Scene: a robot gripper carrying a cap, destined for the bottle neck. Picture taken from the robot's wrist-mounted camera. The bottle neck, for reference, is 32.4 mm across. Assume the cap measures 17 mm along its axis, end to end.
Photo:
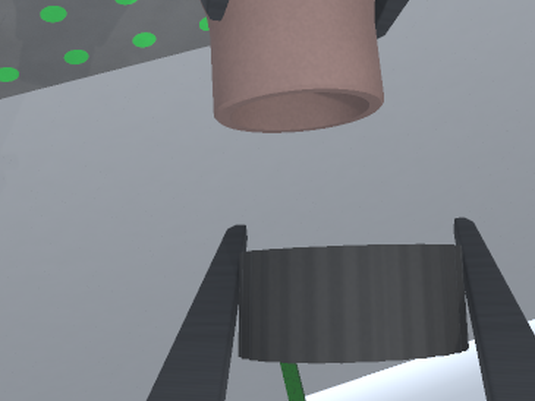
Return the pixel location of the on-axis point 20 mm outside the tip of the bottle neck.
(309, 219)

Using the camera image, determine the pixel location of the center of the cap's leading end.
(351, 249)

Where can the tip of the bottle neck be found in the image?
(300, 112)

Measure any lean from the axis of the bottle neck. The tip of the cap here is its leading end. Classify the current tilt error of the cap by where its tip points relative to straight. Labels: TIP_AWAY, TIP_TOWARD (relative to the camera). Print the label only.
TIP_TOWARD

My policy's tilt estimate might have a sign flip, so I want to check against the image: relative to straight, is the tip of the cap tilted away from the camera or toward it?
The tip is tilted toward the camera.

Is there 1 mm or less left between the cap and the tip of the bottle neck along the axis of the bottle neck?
No

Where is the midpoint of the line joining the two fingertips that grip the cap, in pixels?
(350, 228)

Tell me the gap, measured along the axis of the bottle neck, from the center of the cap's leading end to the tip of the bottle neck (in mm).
26.1

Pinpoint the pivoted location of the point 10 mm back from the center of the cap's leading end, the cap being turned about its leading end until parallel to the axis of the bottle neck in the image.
(357, 309)

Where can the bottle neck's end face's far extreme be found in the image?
(303, 131)

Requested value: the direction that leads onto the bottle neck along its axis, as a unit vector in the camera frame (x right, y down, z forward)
[-0.11, -0.93, 0.35]

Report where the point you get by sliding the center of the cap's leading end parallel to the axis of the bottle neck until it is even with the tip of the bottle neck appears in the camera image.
(336, 107)
